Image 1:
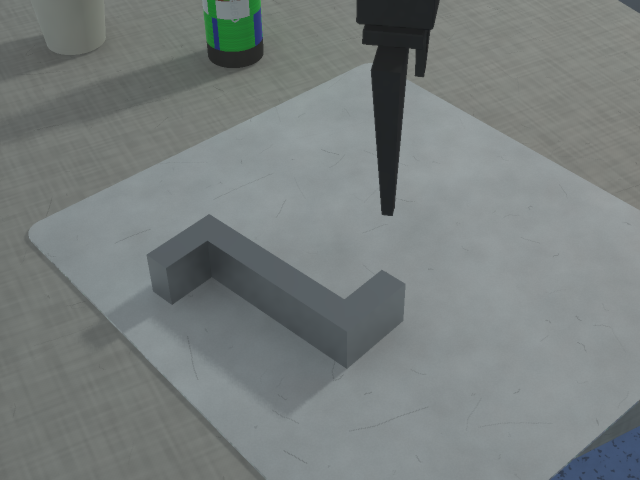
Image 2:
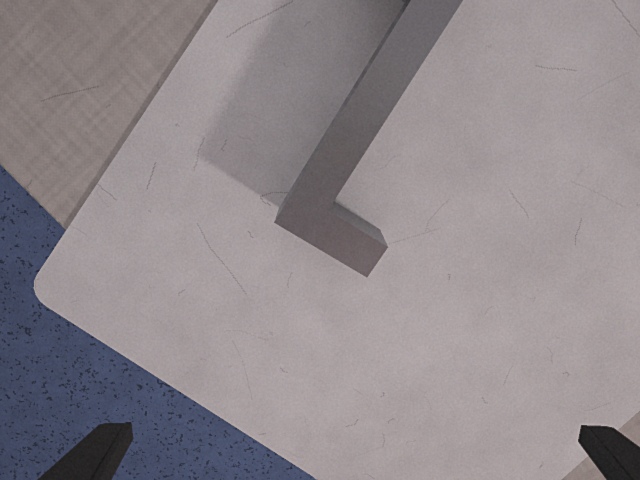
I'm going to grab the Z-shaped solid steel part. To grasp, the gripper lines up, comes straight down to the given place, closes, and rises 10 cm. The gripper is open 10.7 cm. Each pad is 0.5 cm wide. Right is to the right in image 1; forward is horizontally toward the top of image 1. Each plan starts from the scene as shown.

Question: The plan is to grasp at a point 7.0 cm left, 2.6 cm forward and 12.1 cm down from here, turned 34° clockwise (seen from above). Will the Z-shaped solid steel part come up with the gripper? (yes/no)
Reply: yes

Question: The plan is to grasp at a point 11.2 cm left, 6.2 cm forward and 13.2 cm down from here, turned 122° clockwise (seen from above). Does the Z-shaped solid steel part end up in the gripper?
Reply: No

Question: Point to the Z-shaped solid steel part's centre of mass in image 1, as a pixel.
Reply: (274, 287)

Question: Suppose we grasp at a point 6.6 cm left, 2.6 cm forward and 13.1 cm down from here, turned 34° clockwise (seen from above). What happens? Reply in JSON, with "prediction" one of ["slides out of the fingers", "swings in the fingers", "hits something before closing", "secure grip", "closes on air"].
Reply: {"prediction": "secure grip"}

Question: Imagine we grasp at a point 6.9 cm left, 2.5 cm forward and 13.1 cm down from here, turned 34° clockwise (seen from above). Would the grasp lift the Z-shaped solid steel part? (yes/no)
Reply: yes

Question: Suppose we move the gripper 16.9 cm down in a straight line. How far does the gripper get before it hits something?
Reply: About 14.1 cm

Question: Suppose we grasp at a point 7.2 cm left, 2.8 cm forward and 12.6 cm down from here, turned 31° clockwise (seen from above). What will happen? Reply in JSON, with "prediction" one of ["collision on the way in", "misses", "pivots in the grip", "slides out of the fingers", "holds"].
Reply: {"prediction": "holds"}
